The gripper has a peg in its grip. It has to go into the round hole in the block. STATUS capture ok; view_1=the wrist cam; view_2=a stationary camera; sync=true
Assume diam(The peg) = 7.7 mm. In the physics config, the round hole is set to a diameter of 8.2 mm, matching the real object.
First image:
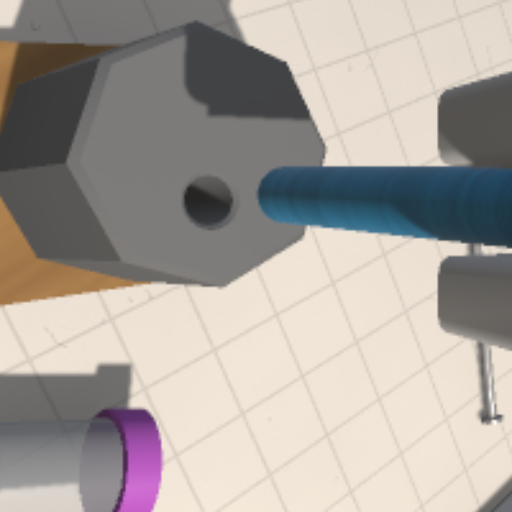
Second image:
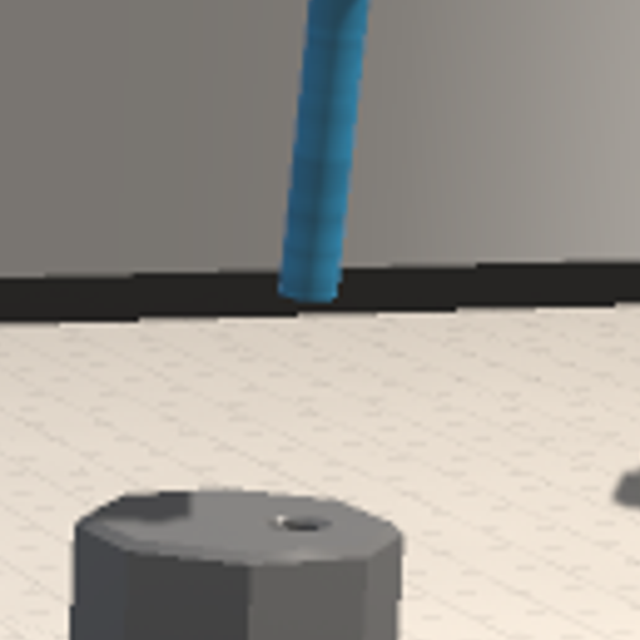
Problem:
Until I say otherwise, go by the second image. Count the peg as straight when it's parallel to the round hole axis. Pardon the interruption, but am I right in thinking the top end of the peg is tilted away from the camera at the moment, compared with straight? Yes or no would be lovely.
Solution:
No
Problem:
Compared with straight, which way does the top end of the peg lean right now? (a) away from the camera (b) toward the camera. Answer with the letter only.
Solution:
b
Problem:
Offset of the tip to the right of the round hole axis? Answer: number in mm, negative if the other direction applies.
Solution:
+0.2
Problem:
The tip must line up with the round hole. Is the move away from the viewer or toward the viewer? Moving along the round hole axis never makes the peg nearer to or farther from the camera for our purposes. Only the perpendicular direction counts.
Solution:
away
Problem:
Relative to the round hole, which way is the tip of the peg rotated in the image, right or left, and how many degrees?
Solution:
Left, 3 degrees
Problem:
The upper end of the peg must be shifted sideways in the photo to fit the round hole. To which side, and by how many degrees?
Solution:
Left, 3°
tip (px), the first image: [285, 194]
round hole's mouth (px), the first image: [211, 200]
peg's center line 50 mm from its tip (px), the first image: [492, 206]
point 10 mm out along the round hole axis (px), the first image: [240, 198]
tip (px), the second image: [307, 292]
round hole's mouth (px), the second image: [294, 522]
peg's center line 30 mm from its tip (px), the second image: [331, 71]
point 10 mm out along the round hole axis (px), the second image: [298, 450]
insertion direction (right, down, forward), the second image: [-0.01, 0.97, 0.22]
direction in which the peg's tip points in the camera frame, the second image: [-0.04, 0.94, 0.35]
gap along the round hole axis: 32.4 mm
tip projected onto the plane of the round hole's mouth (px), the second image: [295, 530]
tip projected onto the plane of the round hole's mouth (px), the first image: [179, 200]
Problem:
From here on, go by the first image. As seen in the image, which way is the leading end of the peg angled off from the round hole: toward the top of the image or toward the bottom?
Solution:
top
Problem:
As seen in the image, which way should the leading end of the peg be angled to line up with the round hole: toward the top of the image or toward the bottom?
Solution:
bottom
